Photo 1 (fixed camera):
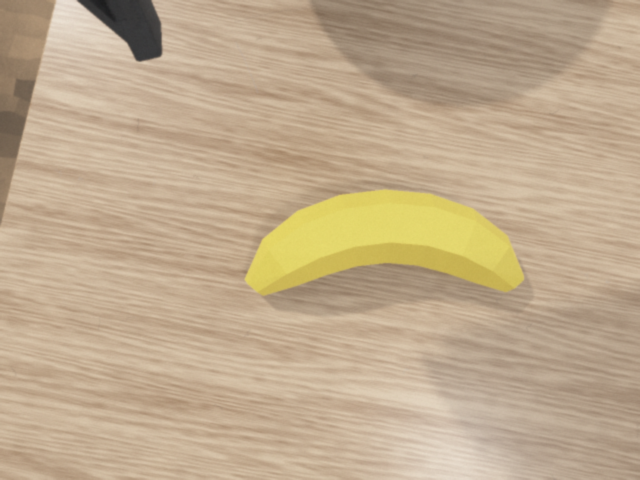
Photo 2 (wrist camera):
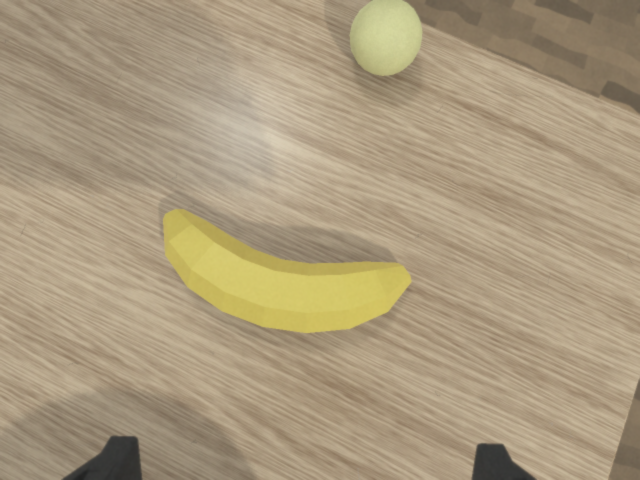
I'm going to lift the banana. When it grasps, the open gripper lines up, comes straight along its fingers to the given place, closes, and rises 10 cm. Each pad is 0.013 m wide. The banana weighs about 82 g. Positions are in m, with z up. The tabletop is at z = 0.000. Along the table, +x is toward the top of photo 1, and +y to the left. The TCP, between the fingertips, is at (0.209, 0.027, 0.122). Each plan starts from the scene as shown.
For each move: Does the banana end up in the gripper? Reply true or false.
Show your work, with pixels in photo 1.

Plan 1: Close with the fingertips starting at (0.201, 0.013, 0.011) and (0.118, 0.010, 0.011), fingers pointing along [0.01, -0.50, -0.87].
Open fingertips: (345, 146) and (350, 315)
Their height above the table: 0.011 m
Way in: clear.
The fingers overlap it by 0.025 m from their tips.
Width at the pads: 0.037 m
Once gripped, the pads press on it about 10° from head-on.
Weight: about 82 g
Center of mass: (385, 239)
The pads can hold that.
Answer: true

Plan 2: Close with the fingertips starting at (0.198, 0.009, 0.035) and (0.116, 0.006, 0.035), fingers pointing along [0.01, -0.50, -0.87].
Open fingertips: (357, 136) and (363, 325)
Their height above the table: 0.035 m
Way in: clear.
Between the pads: nothing. They close 0.002 m short of it.
Answer: false
